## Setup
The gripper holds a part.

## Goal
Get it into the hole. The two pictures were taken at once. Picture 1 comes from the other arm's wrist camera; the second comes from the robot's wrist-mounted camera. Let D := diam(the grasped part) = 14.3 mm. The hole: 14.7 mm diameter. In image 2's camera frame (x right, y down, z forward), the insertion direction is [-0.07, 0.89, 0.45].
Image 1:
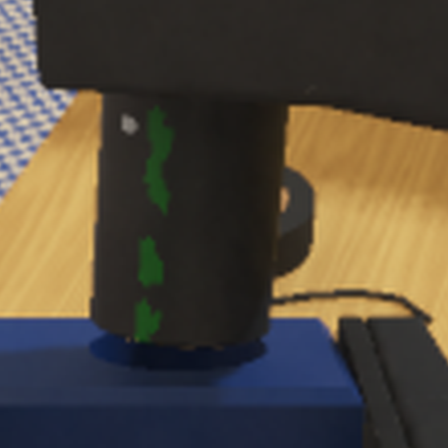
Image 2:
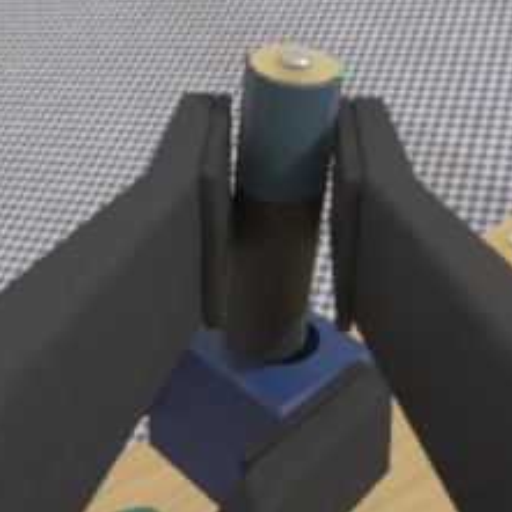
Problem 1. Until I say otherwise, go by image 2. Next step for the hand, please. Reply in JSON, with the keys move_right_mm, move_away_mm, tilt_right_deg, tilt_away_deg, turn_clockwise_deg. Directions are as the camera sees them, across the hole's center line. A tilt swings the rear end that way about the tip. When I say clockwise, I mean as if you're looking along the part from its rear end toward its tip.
{"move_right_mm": 2.7, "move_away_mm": 2.8, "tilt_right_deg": -3, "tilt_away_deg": 3, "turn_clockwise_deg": 0}
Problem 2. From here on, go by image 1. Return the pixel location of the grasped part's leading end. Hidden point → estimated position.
[179, 326]
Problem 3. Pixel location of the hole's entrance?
[177, 347]
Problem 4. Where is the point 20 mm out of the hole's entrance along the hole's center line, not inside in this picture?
[179, 100]
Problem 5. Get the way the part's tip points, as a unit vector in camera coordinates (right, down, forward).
[-0.06, 0.95, 0.29]
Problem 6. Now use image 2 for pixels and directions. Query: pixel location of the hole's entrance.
[278, 336]
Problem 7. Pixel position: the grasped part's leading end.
[262, 333]
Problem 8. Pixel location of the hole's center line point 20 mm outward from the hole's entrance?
[285, 238]
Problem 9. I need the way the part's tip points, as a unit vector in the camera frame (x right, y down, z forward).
[-0.11, 0.87, 0.49]
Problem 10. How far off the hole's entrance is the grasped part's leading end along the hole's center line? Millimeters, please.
3 mm
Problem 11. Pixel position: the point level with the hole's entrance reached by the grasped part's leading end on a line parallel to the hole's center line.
[261, 346]
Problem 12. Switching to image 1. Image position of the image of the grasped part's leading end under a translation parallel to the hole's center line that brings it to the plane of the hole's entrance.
[179, 359]
